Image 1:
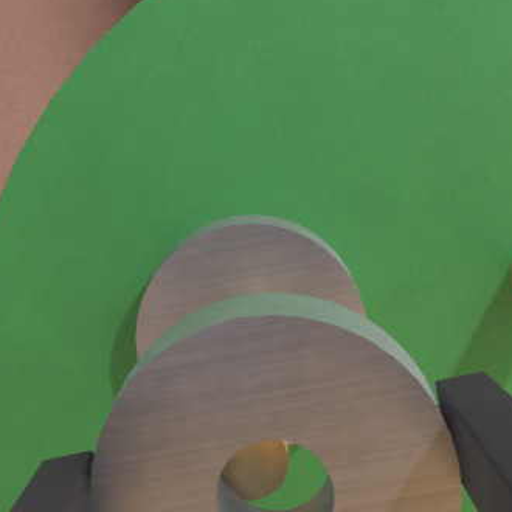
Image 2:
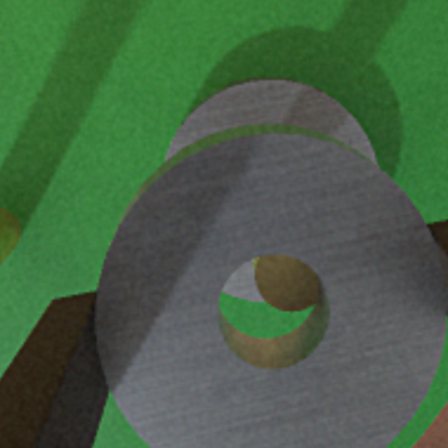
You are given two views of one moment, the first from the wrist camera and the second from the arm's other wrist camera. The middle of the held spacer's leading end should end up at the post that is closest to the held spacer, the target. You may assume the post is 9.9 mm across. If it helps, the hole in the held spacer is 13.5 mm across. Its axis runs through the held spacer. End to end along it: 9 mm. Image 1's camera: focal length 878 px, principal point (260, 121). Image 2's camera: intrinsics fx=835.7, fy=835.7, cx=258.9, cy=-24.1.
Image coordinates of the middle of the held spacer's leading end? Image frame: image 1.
(276, 458)
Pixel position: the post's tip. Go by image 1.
(249, 462)
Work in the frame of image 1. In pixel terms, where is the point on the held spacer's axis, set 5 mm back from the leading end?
(275, 478)
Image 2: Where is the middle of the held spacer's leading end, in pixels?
(267, 285)
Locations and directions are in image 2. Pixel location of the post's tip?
(292, 274)
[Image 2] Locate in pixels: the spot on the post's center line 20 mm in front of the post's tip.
(307, 334)
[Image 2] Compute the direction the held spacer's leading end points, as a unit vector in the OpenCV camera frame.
[-0.08, 0.04, 1.00]
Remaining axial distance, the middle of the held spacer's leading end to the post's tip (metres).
0.0012 m
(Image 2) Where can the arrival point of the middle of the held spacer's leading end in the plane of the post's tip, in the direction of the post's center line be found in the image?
(266, 282)
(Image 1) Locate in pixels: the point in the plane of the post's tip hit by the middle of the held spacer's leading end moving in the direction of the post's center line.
(275, 454)
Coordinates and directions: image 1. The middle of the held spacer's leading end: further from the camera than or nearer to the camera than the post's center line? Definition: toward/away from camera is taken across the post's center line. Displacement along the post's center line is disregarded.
Nearer
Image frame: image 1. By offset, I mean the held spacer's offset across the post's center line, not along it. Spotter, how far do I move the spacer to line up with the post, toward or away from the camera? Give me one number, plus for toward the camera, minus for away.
-1.0 mm
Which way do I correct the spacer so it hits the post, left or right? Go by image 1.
left
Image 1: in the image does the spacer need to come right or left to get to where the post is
left
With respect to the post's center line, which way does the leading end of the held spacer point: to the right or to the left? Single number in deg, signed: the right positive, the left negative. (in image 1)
2
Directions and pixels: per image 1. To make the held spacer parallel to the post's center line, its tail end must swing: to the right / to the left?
Right
